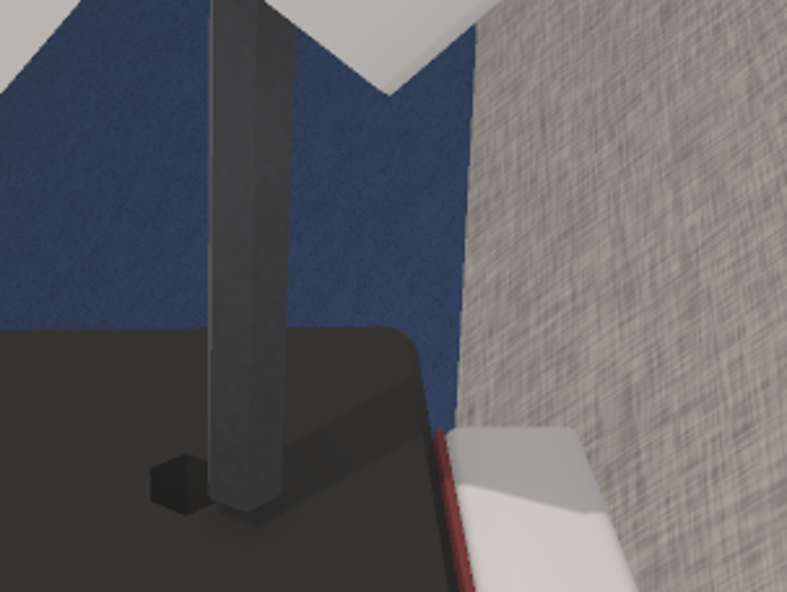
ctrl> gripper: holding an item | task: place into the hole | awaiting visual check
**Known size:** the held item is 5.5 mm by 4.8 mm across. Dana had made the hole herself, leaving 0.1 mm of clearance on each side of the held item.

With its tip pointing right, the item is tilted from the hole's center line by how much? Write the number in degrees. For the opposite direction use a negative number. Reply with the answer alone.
0
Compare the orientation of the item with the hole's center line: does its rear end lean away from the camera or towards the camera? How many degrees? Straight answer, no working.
0 deg
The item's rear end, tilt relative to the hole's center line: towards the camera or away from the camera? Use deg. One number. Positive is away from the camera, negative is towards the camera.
0
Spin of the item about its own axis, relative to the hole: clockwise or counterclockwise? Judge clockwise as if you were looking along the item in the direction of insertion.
counterclockwise
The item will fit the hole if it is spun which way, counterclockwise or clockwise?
clockwise
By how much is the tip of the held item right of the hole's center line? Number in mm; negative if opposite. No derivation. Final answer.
+4
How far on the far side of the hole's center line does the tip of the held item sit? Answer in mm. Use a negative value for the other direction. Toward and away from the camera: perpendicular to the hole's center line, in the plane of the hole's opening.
-2
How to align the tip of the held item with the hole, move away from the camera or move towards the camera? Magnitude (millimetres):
away, 2 mm
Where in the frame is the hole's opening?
(185, 483)
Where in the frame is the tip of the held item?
(243, 484)
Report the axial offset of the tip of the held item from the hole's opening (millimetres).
2 mm
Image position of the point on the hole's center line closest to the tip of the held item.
(185, 467)
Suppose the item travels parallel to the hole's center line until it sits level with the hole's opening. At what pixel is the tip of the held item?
(243, 501)
